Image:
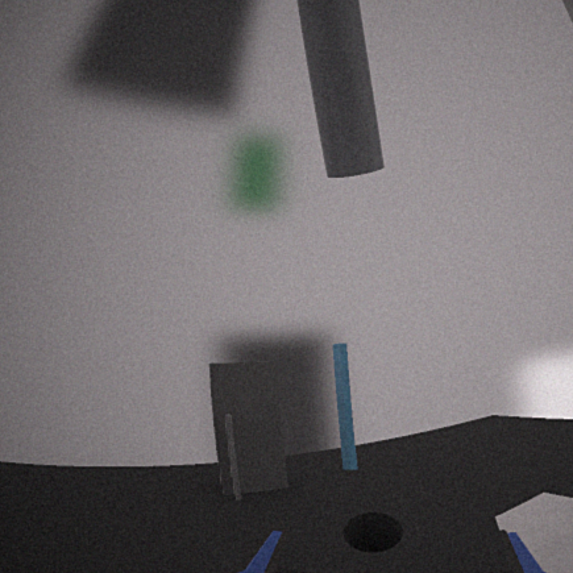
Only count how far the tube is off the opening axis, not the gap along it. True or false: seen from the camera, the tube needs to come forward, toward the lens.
True
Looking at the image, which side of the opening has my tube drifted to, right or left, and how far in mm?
Left, 1.7 mm
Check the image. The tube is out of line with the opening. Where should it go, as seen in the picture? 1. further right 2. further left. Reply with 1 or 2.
1
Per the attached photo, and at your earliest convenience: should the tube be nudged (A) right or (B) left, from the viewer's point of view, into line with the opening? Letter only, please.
A
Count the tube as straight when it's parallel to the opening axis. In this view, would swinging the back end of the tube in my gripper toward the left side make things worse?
Yes
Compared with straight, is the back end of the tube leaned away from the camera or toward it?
Toward the camera
